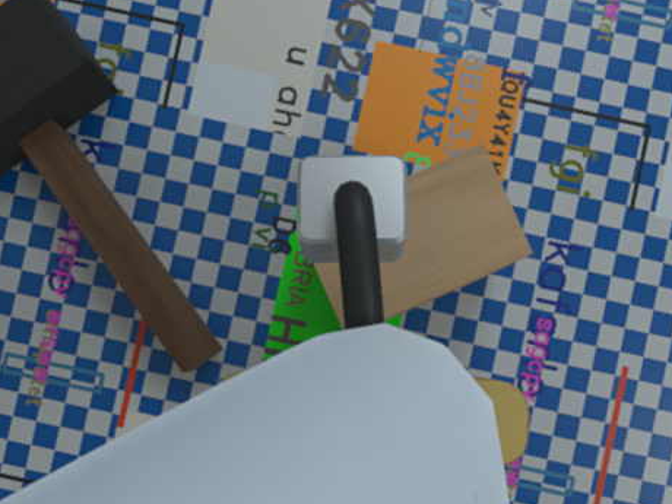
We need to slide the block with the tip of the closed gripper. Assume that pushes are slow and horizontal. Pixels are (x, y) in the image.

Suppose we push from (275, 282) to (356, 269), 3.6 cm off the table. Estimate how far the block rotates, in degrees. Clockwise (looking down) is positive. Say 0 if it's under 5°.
0
